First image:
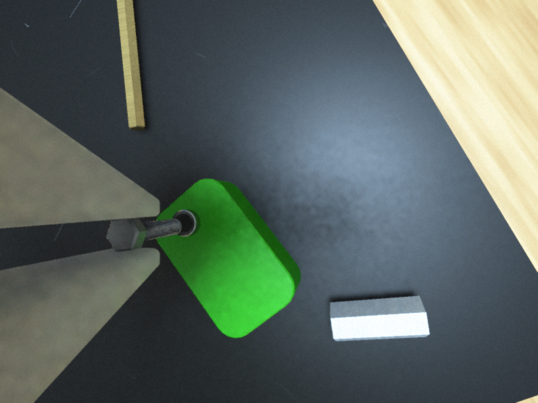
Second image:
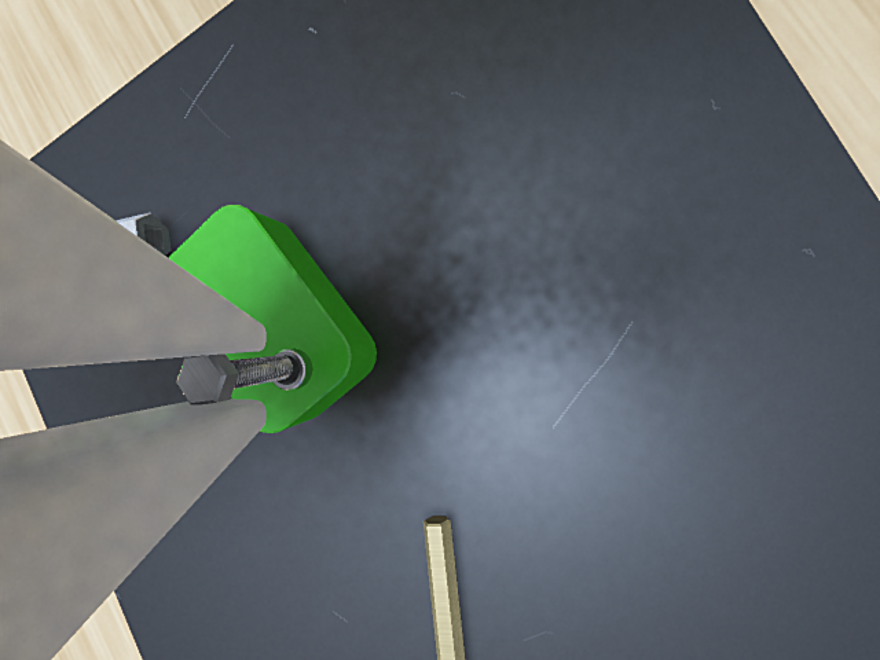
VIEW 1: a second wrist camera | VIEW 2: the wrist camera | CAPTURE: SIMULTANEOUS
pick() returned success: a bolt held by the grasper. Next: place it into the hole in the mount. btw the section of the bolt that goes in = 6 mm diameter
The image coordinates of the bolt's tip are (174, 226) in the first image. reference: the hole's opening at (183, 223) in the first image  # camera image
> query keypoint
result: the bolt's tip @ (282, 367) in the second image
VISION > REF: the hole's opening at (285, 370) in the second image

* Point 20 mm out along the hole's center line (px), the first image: (150, 227)
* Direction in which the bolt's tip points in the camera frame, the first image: [0.21, 0.00, 0.98]
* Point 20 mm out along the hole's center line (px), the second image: (233, 378)
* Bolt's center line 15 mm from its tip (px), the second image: (242, 373)
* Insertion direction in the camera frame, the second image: [0.21, 0.00, 0.98]
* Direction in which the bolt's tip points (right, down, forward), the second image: [0.21, 0.00, 0.98]
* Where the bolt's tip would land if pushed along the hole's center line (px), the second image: (290, 366)
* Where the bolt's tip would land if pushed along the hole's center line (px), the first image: (180, 225)
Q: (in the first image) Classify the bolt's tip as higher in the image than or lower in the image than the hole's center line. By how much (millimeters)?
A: 0.8 mm lower
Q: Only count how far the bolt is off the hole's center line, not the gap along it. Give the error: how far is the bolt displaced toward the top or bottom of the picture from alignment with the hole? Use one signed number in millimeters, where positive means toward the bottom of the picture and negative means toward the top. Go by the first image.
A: +0.8 mm
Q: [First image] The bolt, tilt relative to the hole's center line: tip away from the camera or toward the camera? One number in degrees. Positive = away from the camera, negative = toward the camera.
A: 0
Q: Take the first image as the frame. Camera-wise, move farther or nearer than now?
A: Nearer
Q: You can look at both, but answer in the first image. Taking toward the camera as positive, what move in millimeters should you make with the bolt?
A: 1.4 mm
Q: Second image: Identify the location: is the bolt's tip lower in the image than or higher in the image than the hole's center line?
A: Higher
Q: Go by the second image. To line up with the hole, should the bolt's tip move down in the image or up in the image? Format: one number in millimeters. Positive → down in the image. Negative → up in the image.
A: +0.8
